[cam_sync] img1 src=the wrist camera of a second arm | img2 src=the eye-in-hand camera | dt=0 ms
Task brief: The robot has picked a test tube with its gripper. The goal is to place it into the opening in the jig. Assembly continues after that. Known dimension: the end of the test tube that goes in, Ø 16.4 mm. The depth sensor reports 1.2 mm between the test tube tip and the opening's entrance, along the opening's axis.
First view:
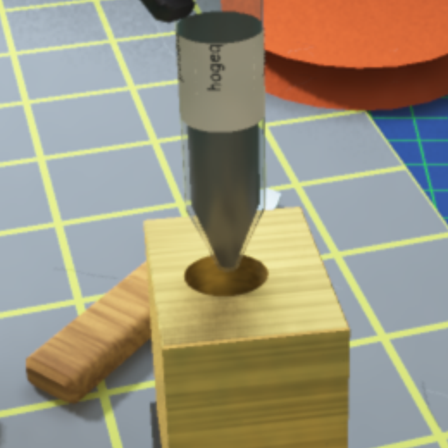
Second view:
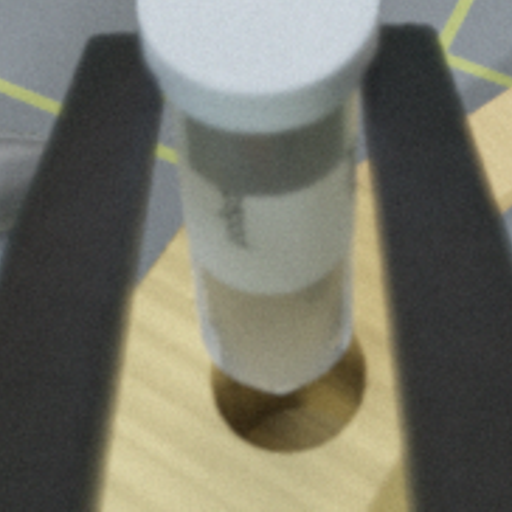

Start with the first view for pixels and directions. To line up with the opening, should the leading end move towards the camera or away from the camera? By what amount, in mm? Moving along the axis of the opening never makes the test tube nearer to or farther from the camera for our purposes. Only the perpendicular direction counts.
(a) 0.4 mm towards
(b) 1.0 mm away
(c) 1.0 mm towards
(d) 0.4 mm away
c
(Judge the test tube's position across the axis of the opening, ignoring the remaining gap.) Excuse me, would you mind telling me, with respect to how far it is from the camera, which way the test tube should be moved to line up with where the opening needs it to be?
Nearer the camera
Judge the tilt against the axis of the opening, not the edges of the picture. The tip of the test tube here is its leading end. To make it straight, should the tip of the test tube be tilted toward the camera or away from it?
The tip should be tilted 2.7° toward the camera.
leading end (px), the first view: [227, 266]
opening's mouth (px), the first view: [226, 274]
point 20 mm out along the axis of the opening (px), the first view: [223, 187]
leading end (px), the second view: [279, 375]
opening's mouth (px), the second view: [288, 375]
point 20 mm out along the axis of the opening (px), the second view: [278, 296]
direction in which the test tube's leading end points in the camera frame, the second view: [0.01, 0.68, 0.73]
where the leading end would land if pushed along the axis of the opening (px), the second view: [280, 380]
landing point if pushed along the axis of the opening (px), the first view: [227, 271]
